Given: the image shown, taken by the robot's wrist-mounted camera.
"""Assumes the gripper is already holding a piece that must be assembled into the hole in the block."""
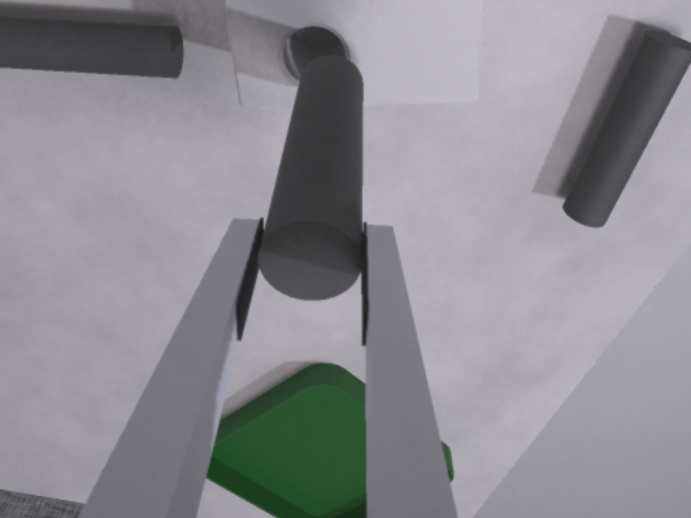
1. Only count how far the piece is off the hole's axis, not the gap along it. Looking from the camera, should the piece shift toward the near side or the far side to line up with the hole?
Near side
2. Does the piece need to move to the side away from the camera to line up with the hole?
No
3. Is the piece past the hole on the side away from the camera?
Yes
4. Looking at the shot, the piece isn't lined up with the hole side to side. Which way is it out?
Right
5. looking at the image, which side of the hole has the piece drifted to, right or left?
right
